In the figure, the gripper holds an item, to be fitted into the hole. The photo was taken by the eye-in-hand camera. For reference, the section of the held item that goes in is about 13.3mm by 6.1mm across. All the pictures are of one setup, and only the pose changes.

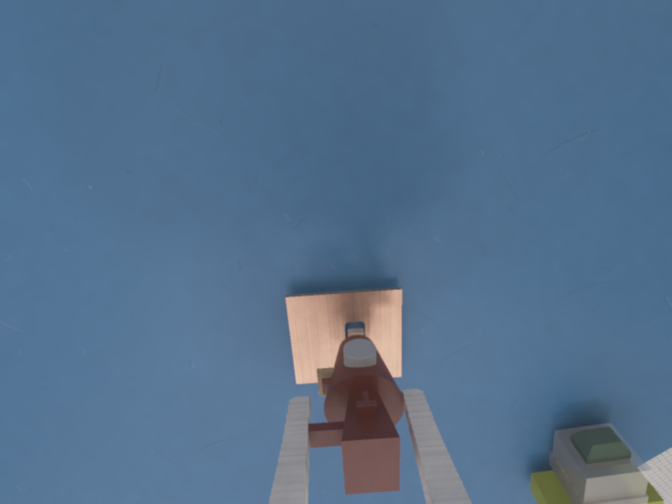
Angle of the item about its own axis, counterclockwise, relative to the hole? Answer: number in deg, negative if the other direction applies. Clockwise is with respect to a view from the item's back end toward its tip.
0

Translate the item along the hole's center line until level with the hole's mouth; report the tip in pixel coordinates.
[355, 337]

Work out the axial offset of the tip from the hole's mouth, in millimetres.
3

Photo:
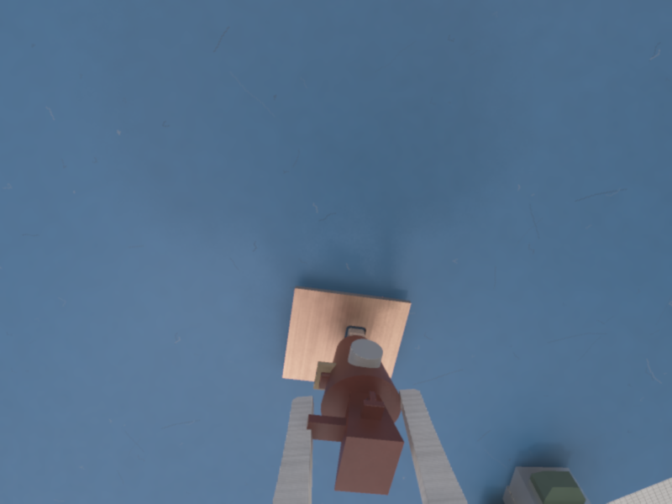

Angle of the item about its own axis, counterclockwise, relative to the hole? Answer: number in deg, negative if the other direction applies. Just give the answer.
0

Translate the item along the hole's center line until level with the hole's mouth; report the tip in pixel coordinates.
[353, 341]

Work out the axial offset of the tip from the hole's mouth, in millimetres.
0

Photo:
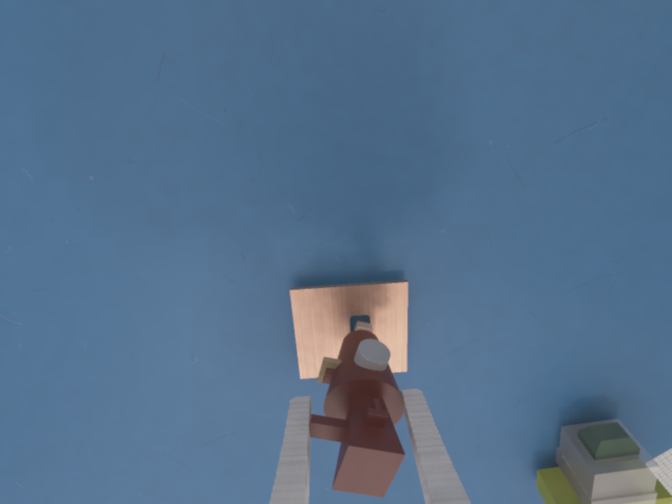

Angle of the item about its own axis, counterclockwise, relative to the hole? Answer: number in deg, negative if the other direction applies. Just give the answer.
-16

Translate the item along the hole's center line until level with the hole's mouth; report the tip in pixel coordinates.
[359, 332]

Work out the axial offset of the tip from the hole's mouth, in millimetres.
2

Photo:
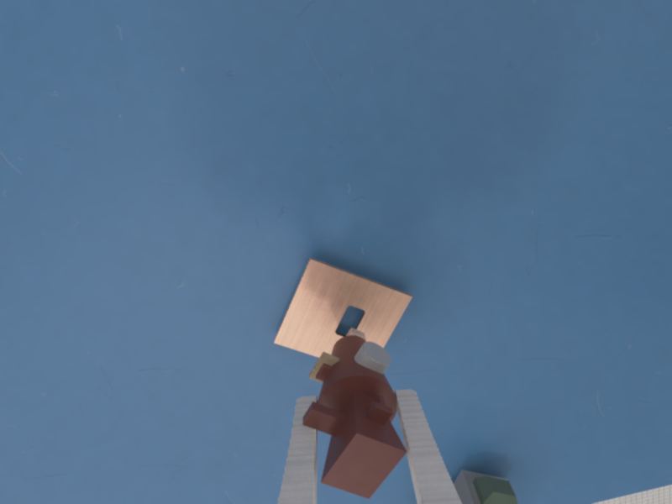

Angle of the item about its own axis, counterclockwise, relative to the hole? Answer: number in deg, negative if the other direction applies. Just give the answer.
-5

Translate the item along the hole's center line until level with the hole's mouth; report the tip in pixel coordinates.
[348, 327]

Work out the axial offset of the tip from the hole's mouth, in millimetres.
10

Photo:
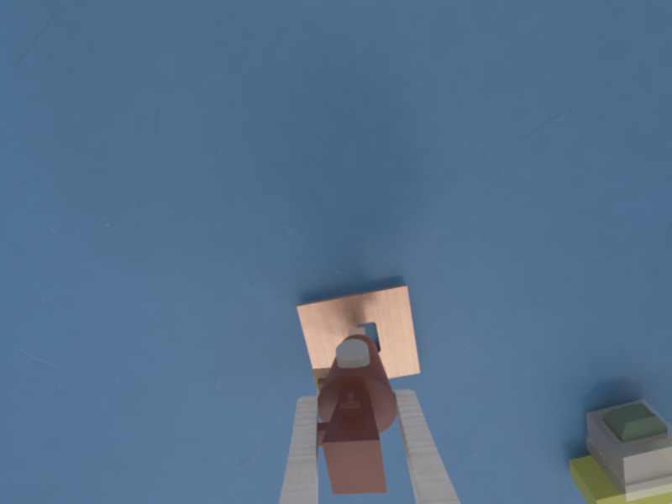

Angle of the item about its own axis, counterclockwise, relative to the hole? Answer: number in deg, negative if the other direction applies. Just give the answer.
-3

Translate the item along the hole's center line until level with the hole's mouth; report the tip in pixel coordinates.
[357, 332]

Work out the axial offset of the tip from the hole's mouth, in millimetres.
7

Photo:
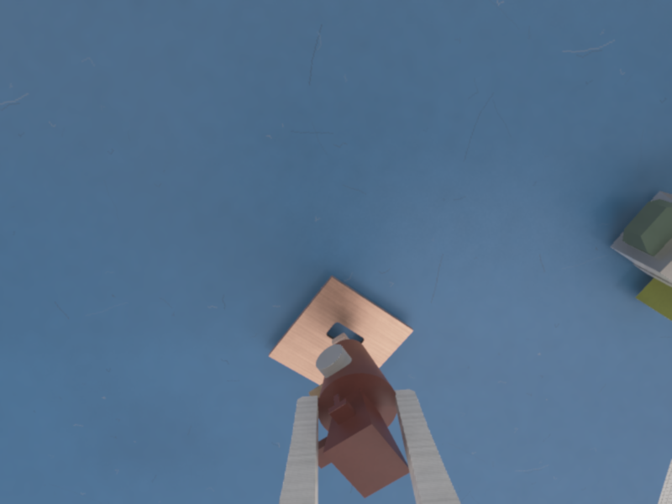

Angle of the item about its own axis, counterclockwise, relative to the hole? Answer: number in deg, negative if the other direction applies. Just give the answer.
-19

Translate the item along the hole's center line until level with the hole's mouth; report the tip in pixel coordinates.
[345, 337]

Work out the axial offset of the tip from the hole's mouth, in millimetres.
7

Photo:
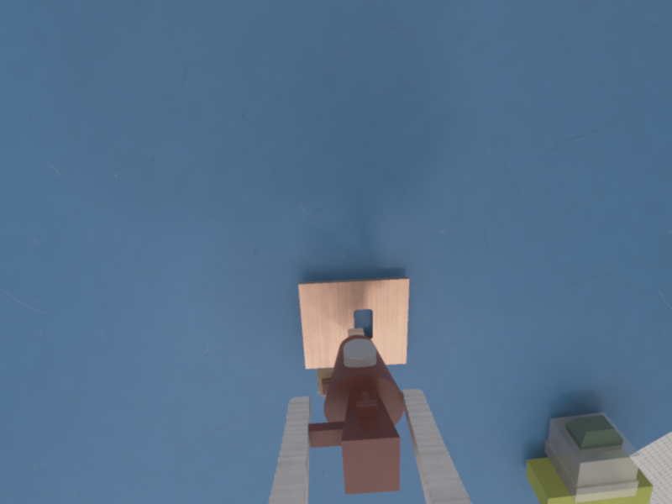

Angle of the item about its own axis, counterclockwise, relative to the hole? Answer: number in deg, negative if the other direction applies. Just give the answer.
1

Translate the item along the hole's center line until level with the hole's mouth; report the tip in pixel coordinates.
[353, 325]

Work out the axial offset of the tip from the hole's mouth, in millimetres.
11
